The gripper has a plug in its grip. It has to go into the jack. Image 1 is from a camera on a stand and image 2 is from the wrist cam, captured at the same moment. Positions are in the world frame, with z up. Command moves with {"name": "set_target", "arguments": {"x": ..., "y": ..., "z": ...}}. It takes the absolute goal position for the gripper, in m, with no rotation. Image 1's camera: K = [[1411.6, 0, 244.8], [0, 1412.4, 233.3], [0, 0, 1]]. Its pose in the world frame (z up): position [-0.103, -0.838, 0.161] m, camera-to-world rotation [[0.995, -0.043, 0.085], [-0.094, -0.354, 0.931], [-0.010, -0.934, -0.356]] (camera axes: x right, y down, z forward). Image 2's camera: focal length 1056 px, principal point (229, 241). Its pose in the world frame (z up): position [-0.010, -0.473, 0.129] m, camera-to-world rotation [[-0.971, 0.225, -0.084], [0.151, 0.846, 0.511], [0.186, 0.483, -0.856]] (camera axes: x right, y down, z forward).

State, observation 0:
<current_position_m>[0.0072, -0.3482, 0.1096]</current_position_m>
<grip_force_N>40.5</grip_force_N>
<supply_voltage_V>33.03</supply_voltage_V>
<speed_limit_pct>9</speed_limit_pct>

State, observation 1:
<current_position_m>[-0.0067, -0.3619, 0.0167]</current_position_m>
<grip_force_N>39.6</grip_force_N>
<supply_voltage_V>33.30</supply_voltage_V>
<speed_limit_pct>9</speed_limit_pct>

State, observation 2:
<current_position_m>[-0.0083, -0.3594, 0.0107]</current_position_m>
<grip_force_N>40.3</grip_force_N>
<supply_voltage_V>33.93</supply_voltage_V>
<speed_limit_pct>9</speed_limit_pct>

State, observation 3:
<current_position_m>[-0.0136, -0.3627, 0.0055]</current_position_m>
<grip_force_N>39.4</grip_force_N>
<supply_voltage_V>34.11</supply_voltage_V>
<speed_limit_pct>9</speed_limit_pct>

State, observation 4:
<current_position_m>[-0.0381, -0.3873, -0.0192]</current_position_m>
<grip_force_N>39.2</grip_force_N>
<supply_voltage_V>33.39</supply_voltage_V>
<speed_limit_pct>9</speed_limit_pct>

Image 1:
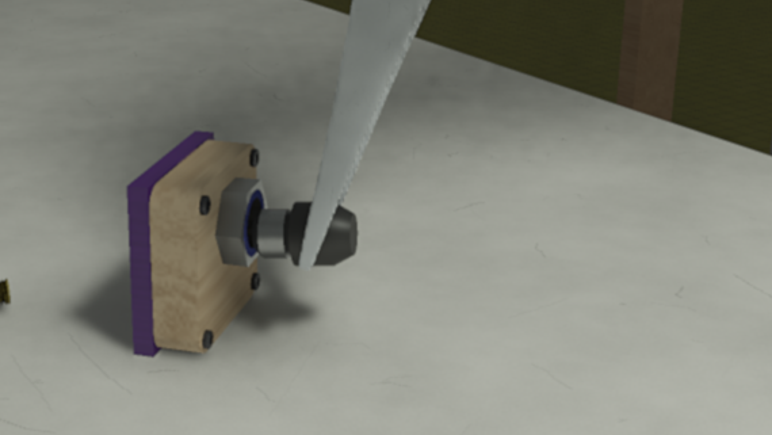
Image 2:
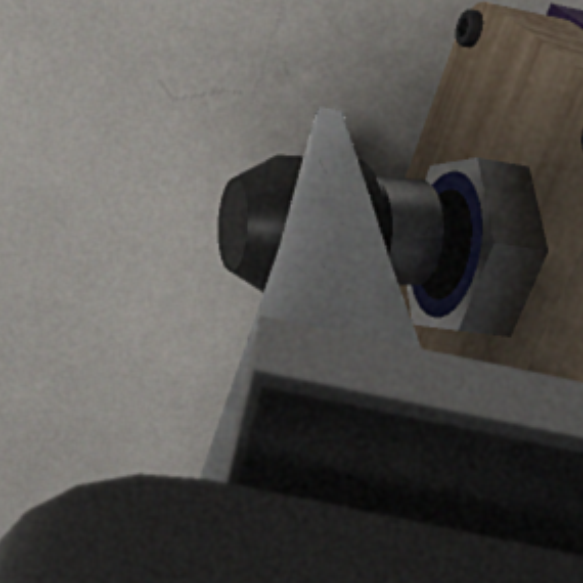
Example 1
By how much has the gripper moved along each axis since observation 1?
[-0.0314, -0.0254, -0.0359]
